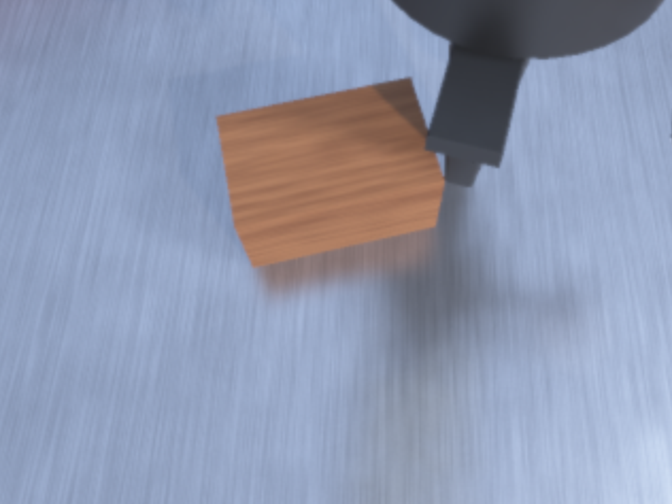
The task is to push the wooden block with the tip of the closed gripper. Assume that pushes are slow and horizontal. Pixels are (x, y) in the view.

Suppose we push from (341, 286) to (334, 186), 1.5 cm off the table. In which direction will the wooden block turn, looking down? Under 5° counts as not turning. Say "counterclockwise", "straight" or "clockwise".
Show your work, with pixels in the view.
In the view, it goes mostly up.
The center of mass is at (330, 173). Projected to the push's height, it's at (331, 180).
The push's line passes through the center of mass.
Pushing up, through the center of mass, slides it with almost no turn.
Answer: straight
